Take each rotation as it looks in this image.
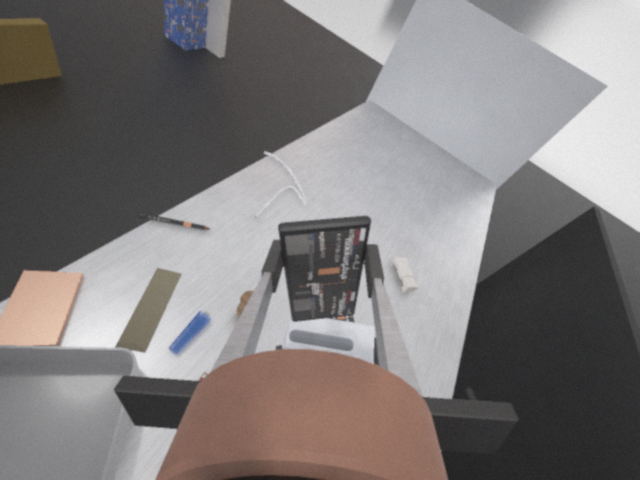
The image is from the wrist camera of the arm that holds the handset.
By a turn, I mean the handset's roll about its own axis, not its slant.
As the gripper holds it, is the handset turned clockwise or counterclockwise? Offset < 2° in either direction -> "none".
counterclockwise
